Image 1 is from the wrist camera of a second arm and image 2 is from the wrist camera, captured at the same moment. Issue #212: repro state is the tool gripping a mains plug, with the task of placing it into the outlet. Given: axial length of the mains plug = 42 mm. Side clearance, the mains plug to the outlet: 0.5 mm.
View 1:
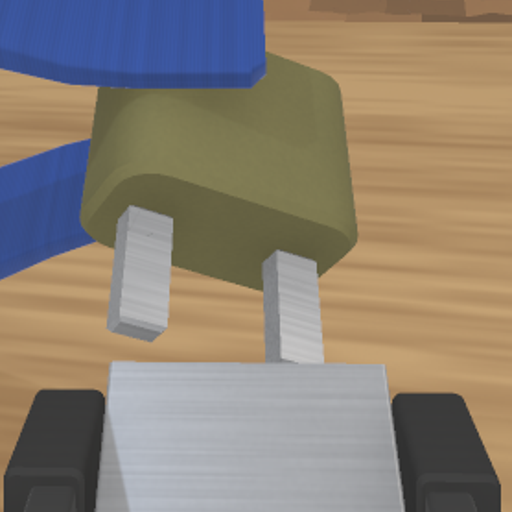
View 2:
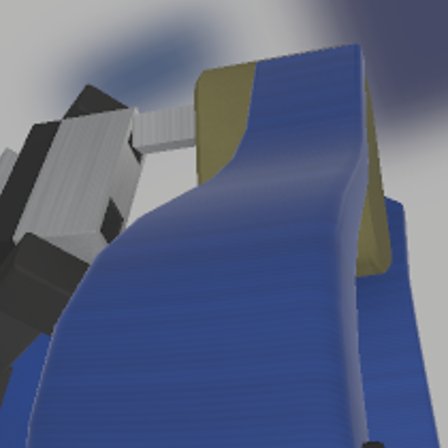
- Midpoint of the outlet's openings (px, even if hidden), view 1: (246, 378)
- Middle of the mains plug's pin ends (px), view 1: (217, 353)
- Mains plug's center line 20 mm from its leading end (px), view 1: (219, 206)
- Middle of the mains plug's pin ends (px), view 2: (136, 193)
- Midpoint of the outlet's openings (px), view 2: (125, 180)
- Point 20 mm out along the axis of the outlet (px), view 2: (230, 164)
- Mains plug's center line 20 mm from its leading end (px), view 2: (244, 178)
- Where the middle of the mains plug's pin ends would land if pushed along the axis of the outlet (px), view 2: (122, 195)
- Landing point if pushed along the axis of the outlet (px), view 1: (217, 377)
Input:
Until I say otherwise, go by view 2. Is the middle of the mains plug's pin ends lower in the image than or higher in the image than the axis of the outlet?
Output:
Lower
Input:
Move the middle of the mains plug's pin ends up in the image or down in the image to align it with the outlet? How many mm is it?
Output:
2.6 mm up
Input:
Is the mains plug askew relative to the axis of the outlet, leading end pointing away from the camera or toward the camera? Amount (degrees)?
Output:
0°
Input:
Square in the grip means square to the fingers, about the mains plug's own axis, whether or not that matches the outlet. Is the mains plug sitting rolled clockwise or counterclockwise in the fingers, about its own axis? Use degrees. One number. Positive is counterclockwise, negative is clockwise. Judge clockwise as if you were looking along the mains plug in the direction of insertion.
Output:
29
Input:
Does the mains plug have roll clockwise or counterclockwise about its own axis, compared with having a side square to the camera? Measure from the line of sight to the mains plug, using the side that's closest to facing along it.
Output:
Clockwise
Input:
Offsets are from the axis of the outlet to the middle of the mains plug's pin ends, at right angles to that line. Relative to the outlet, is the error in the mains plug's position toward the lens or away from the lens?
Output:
Toward the lens
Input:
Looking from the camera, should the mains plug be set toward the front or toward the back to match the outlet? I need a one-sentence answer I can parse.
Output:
It should be set toward the back.
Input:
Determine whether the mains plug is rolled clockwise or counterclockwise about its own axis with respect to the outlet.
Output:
Counterclockwise
